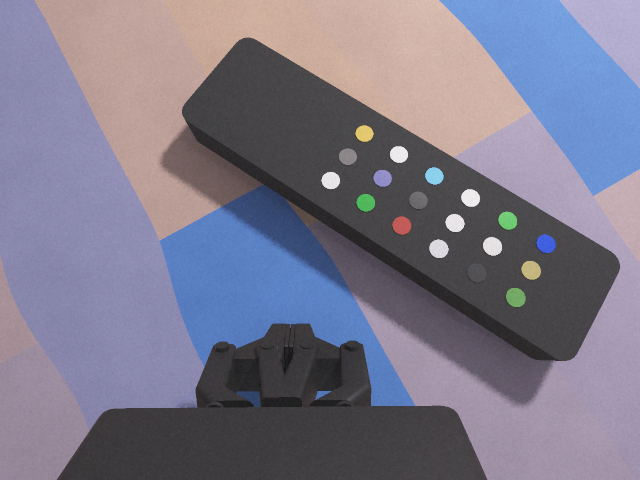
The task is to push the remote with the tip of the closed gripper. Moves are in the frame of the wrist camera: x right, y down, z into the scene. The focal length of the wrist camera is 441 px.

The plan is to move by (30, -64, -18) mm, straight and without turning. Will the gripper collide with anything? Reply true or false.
false

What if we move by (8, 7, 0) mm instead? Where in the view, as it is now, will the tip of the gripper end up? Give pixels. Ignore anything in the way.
(312, 355)

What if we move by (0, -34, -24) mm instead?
(286, 251)
